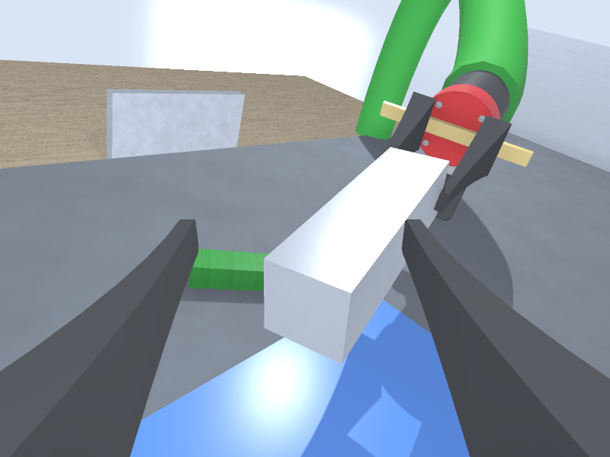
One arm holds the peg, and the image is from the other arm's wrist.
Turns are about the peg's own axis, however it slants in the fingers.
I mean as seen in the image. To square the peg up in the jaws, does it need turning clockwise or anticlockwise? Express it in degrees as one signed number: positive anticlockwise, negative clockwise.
-8

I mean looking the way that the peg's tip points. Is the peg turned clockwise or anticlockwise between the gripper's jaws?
Clockwise

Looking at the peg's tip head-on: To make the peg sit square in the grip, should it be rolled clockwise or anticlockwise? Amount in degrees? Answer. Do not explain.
Clockwise, 8 deg
